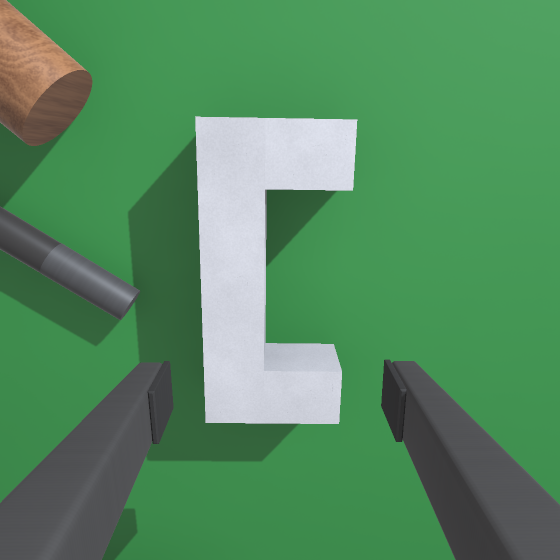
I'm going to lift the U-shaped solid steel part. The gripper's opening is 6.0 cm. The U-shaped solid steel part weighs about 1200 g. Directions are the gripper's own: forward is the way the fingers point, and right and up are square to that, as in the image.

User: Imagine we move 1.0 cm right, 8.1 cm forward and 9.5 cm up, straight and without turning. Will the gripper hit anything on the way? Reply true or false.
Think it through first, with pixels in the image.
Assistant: Path of the gripper's tip: (277, 383) to (299, 70)
Height above the table: 9.0 cm to 0.9 cm
After 9.4 cm, a finger hits the U-shaped solid steel part at (213, 117).
Answer: true
